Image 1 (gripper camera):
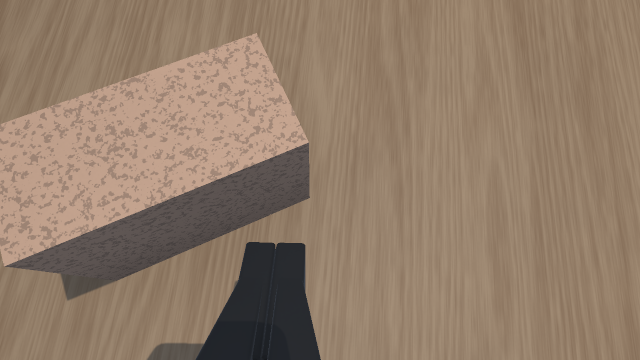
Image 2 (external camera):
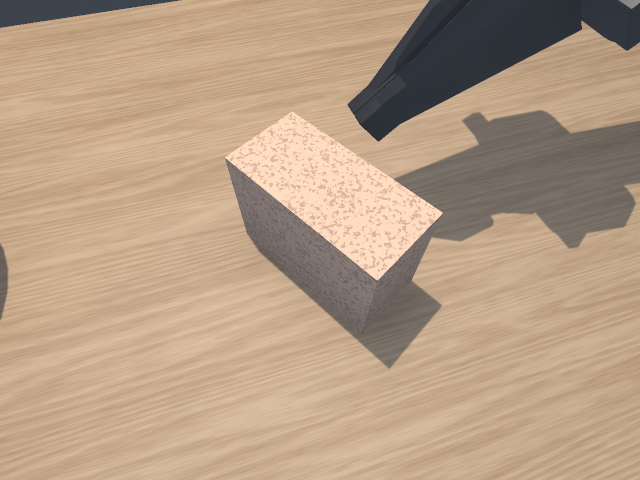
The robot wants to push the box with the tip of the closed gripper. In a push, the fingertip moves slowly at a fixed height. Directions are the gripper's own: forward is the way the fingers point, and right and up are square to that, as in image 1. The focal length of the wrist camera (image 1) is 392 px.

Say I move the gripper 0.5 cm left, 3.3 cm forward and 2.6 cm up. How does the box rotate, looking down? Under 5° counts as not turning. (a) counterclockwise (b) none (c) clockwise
a

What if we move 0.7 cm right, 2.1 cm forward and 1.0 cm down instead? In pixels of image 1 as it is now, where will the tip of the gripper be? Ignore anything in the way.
[304, 242]

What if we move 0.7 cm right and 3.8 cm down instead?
[302, 345]
